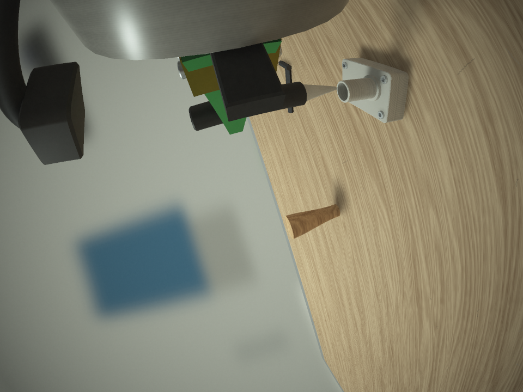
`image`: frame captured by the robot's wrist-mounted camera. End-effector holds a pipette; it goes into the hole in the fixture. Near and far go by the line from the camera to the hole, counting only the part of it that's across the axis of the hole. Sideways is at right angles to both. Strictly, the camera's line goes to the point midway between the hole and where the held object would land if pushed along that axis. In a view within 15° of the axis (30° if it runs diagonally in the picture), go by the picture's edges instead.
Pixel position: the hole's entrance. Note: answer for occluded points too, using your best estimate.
[342, 91]
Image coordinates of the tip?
[335, 88]
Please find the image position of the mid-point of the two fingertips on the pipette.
[229, 110]
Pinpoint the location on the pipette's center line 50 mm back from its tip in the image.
[258, 101]
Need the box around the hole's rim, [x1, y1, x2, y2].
[337, 82, 347, 100]
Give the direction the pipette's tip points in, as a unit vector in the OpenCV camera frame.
[0.96, -0.28, 0.09]
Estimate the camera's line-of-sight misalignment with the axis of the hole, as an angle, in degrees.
57°
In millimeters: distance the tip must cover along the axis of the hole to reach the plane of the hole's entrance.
8 mm
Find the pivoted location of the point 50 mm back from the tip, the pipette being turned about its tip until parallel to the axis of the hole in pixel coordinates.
[259, 103]
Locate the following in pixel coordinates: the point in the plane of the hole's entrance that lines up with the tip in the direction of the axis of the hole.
[346, 86]
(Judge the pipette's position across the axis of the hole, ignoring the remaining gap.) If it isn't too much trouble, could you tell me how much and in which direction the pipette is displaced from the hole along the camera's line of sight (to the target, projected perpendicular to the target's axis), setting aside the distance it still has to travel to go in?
6 mm toward the camera
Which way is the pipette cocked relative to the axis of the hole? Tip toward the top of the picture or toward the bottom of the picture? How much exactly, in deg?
Down, 1°
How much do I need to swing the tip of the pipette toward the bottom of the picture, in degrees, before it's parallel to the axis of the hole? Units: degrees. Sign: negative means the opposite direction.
-1
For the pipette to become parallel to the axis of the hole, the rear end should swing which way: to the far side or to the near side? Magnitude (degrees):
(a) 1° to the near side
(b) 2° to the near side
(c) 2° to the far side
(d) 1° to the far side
b
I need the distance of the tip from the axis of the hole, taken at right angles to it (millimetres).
6 mm
